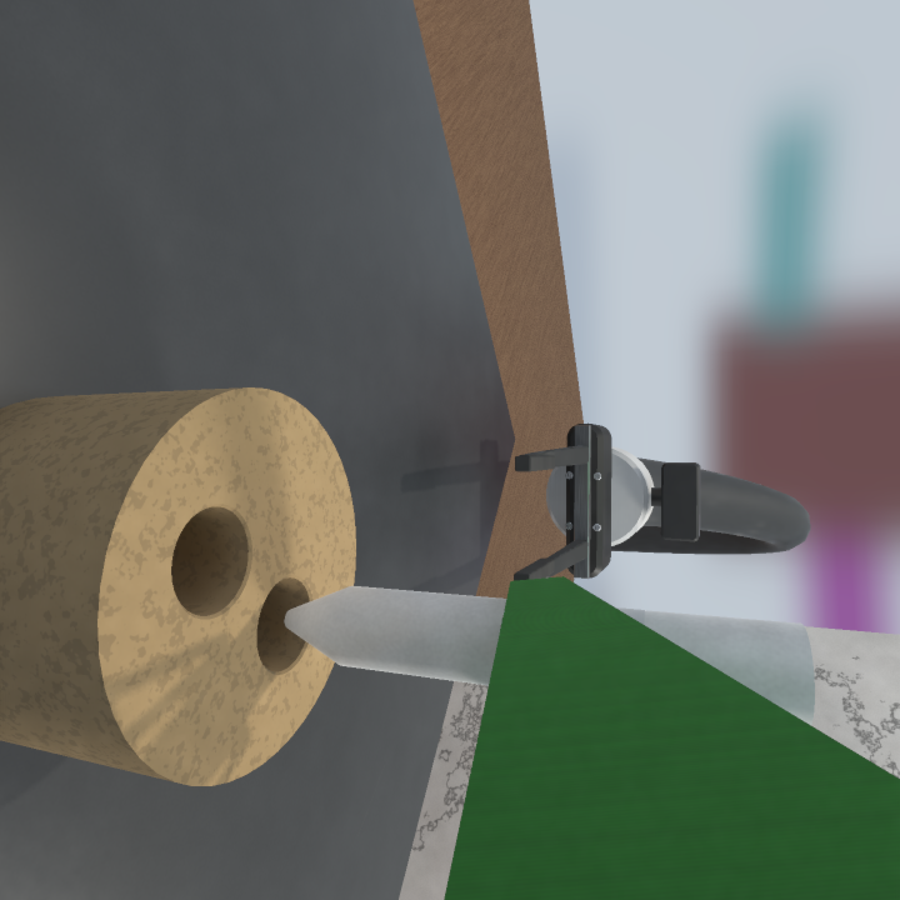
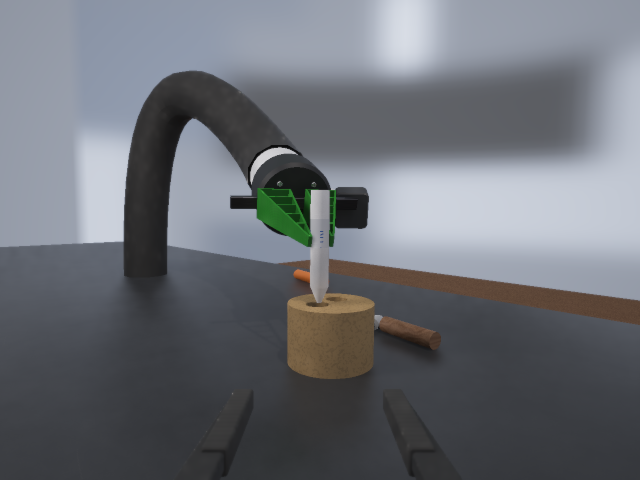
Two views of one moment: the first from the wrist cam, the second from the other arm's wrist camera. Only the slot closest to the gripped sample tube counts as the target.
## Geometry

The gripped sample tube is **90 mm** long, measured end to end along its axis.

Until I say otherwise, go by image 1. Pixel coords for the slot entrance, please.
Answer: (287, 624)
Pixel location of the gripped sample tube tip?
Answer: (290, 618)
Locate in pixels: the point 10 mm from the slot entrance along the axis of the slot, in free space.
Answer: (330, 629)
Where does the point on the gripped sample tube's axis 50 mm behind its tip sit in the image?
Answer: (537, 645)
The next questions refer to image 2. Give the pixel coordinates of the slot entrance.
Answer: (317, 304)
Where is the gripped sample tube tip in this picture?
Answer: (319, 302)
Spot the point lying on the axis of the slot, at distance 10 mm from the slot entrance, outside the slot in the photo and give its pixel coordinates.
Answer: (317, 292)
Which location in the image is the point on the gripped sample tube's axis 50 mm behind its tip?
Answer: (319, 241)
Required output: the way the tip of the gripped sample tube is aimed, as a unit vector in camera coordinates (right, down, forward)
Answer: [-0.01, 1.00, 0.09]
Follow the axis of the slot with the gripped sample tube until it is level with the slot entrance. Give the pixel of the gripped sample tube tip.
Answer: (319, 303)
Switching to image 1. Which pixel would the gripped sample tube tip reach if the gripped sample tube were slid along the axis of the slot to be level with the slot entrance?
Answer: (284, 618)
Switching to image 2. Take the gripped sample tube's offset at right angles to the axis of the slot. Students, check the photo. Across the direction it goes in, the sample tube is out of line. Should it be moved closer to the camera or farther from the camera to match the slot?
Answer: Closer
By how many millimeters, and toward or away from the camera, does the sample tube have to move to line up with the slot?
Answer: 0.9 mm toward the camera.
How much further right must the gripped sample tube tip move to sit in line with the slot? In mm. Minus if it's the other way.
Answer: -1.4
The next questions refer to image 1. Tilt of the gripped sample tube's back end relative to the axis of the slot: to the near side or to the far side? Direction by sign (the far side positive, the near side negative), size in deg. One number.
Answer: 0
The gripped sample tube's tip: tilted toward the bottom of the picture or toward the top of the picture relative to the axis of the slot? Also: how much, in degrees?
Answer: 0°
